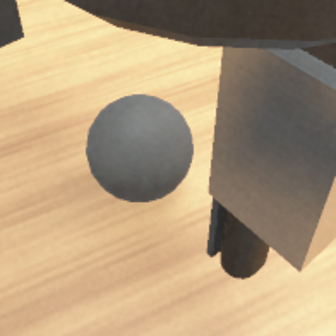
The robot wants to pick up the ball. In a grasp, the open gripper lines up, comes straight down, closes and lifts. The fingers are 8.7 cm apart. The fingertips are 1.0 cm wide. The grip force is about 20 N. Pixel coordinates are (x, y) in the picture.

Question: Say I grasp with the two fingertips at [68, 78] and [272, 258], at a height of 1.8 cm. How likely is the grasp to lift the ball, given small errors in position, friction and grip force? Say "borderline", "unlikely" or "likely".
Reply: likely
